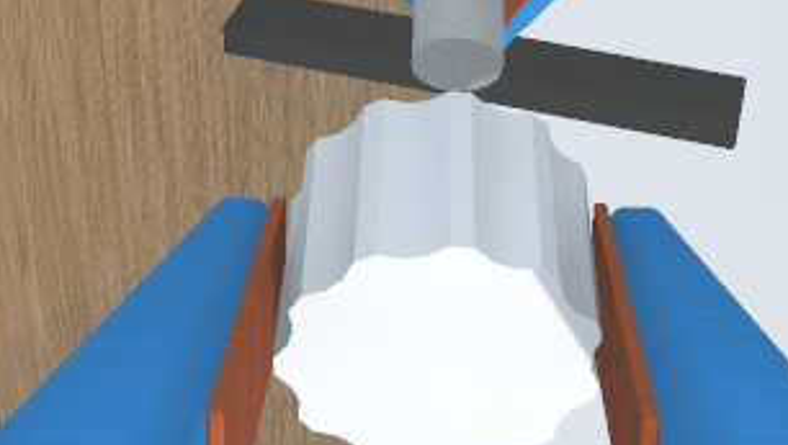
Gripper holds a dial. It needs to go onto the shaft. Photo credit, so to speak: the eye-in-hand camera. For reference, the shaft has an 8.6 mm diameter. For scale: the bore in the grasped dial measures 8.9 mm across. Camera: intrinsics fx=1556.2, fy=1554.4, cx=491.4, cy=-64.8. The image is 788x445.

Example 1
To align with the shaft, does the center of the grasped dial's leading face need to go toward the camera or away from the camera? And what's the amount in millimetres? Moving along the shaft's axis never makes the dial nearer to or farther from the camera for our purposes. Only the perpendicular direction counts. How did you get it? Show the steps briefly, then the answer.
Leading end at (440, 204), shaft at (457, 65)
Gap along the axis ≈ 14.1 mm
Pushed straight on, it lands at (446, 74)
Its miss has a component of 10.0 px away from the camera
Scale that way ≈ 6.25 px/mm
Offset = 10.0 / 6.25 = 1.6 mm
So: toward, 1.6 mm

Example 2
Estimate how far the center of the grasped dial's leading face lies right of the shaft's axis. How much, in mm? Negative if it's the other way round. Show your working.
Leading end at (440, 204), shaft at (457, 65)
Gap along the axis ≈ 14.1 mm
Pushed straight on, it lands at (446, 74)
Its miss has a component of 10.5 px left
Scale that way ≈ 10.67 px/mm
Offset = 10.5 / 10.67 = 1.0 mm
So: -1.0

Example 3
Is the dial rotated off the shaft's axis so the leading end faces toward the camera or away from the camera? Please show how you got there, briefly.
If it were straight, the dial would be seen about 59° from end-on
It's seen about 44° from end-on
Its back end leans 59 - 44 = 15° toward the camera, so its leading end points away from the camera
So: away
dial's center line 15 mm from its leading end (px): (439, 336)
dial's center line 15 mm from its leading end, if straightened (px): (433, 363)
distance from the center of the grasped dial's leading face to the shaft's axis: 1.9 mm
